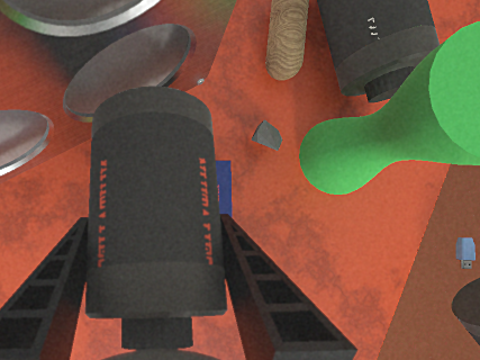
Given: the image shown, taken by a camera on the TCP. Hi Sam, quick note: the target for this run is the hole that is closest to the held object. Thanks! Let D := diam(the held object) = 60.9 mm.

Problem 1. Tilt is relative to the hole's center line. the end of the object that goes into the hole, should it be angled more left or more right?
left
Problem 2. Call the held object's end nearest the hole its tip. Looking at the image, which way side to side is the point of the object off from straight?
Right
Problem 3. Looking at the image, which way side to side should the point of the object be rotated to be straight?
Left
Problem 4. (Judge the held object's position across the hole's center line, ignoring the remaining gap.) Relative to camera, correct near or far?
Near
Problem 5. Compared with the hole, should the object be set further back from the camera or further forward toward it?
Further forward
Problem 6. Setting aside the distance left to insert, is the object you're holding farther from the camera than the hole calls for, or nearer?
Farther
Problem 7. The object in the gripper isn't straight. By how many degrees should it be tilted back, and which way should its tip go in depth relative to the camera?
19°, tip toward the camera
